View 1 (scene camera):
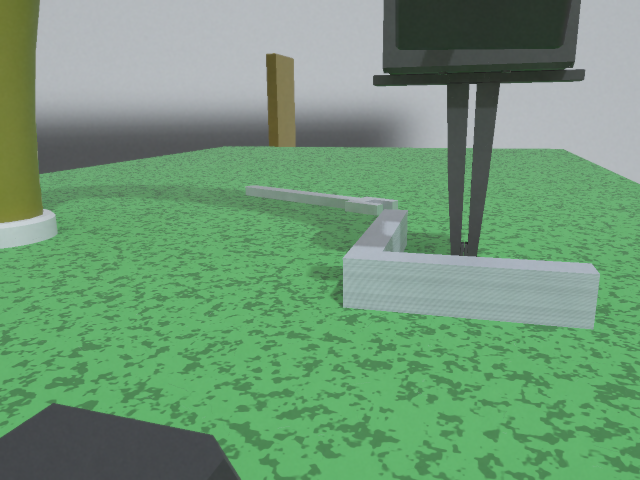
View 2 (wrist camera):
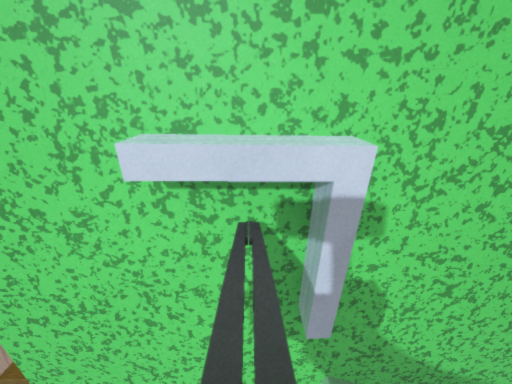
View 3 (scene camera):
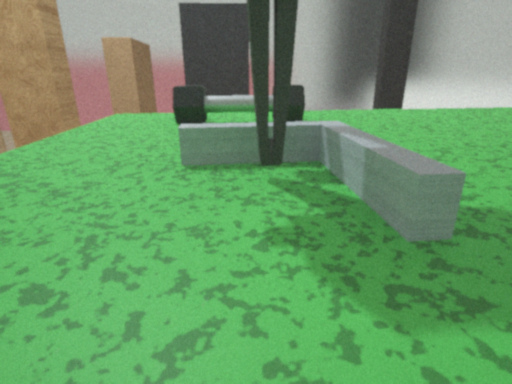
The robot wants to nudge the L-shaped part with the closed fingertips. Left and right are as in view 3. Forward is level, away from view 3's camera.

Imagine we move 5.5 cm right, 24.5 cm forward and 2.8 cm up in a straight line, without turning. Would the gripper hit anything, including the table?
Yes.
